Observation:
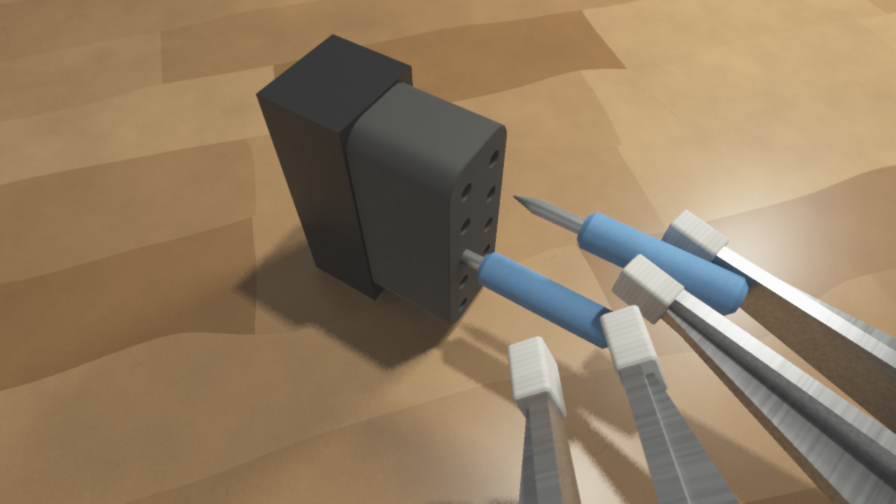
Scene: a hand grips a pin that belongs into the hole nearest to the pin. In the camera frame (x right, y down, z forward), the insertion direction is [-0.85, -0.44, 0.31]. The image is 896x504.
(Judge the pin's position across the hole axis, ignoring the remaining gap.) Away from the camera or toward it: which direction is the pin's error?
Toward the camera.

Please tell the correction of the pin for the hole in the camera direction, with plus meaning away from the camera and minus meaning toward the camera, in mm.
+4 mm

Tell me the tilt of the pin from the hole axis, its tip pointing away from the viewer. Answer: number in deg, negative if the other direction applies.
0

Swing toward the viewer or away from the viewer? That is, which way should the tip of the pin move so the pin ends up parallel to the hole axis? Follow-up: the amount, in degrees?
0°
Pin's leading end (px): [513, 195]
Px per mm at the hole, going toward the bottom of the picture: 2.9
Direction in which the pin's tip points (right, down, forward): [-0.85, -0.43, 0.31]

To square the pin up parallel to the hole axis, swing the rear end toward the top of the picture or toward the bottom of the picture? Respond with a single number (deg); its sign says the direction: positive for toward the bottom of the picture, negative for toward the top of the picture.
0
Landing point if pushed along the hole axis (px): [491, 185]
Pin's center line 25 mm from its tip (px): [582, 227]
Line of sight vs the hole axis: 73°
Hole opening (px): [491, 194]

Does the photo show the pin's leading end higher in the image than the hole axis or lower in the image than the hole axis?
Higher
